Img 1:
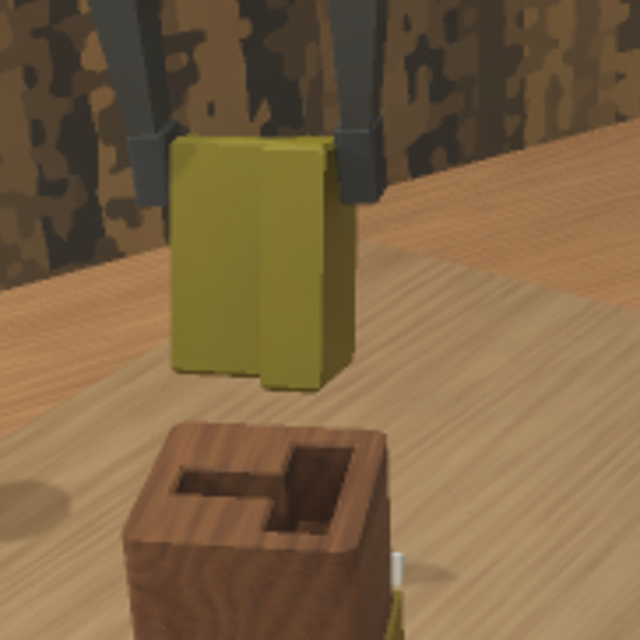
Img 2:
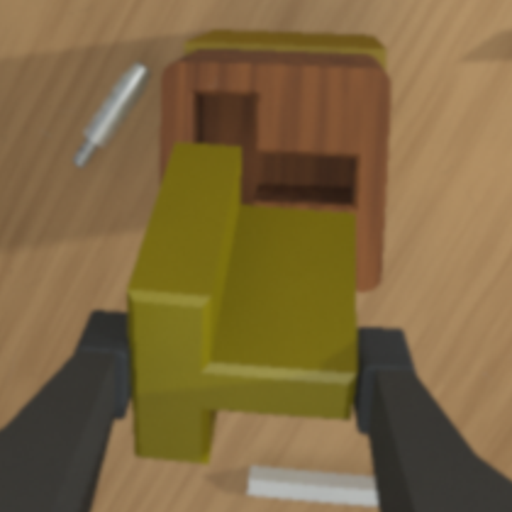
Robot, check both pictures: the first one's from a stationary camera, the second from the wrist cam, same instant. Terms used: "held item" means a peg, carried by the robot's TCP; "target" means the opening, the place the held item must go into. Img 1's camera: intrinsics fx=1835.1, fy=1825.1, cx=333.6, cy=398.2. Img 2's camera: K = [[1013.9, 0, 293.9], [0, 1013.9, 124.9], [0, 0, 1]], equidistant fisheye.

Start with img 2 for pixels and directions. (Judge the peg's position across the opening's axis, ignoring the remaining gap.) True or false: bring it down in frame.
False
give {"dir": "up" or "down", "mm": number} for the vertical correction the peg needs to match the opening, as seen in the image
{"dir": "up", "mm": 4.6}
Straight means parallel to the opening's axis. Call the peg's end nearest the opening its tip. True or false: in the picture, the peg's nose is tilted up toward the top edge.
True
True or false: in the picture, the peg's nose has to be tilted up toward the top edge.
False
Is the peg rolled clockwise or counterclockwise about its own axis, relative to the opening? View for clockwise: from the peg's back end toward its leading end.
Clockwise
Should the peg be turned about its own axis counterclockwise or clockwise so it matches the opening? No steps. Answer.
Counterclockwise
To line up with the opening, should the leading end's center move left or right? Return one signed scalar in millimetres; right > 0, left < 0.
0.4
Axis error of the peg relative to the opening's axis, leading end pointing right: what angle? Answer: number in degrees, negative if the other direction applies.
1
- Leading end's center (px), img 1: (257, 375)
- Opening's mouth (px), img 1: (259, 482)
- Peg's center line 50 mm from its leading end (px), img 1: (259, 144)
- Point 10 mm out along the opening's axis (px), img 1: (256, 444)
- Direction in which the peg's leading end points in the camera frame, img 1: [-0.02, 0.98, 0.20]
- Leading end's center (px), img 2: (264, 225)
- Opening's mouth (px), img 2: (272, 179)
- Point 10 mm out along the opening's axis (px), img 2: (270, 187)
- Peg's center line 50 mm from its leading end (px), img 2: (241, 388)
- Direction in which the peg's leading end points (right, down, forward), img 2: [0.05, -0.44, 0.90]
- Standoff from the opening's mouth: 24.9 mm
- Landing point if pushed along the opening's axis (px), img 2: (271, 199)
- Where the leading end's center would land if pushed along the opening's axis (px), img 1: (264, 472)
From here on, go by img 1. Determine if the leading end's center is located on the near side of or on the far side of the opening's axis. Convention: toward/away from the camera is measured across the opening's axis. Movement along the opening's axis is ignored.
Far side
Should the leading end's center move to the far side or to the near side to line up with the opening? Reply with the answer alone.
Near side
